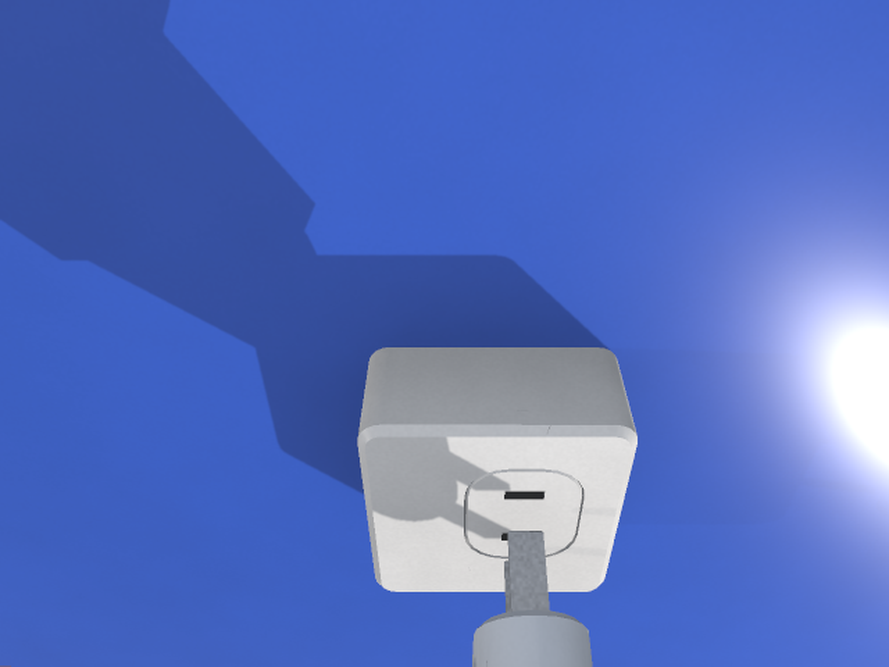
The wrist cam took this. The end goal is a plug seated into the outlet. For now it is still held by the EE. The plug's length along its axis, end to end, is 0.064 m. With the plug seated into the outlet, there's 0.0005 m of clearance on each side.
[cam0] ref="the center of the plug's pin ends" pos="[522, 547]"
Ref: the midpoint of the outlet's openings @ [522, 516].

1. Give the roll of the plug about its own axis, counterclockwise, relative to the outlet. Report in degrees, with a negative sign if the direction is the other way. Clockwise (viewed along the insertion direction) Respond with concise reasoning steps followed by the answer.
Across its tip, its midline runs from [505, 547] to [539, 547]
Matched to the outlet, that would run from [505, 547] to [539, 547]
So it's rolled about 0°
Answer: 0

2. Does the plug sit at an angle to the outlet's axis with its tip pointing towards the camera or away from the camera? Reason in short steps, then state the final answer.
If it were straight, the plug would be seen about 56° from end-on
It's seen about 65° from end-on
Its back end leans 65 - 56 = 9° away from the camera, so its tip points towards the camera
Answer: Towards

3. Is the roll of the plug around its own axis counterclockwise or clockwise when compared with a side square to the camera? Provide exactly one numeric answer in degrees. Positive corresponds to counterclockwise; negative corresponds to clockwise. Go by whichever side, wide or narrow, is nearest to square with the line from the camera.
-5

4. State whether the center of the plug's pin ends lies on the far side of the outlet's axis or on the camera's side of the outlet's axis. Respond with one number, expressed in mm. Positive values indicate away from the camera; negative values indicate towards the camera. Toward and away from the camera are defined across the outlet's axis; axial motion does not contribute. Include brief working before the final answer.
Tip at [522, 547], outlet at [522, 516]
Gap along the axis ≈ 4.4 mm
Pushed straight in, it lands at [521, 527]
Its miss has a component of 10.5 px away from the camera
Scale that way ≈ 3.2 px/mm
Offset = 10.5 / 3.2 = 3.3 mm
Answer: 3.3

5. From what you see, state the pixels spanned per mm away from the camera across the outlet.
3.3
